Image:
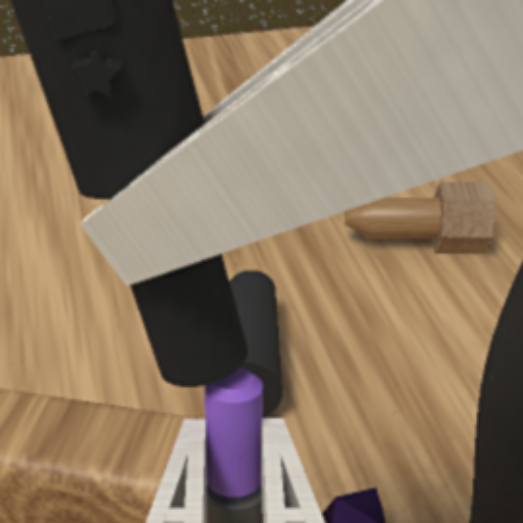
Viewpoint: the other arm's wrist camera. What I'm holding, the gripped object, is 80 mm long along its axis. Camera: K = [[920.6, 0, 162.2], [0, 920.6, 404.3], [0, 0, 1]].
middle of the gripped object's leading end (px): (204, 361)
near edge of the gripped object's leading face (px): (203, 386)
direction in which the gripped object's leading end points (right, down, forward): [0.28, 0.79, 0.54]
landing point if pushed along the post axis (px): (204, 370)
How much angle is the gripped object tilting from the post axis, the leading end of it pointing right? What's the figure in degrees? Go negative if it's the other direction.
13
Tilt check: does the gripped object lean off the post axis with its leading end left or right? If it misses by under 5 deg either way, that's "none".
right
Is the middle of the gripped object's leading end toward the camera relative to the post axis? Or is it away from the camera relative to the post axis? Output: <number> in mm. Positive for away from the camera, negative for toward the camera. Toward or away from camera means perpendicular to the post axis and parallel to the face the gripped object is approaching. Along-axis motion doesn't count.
2.8
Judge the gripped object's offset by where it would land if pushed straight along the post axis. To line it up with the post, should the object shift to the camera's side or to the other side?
the camera's side
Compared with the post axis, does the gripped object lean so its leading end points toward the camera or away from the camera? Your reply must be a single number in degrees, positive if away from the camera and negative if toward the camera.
0
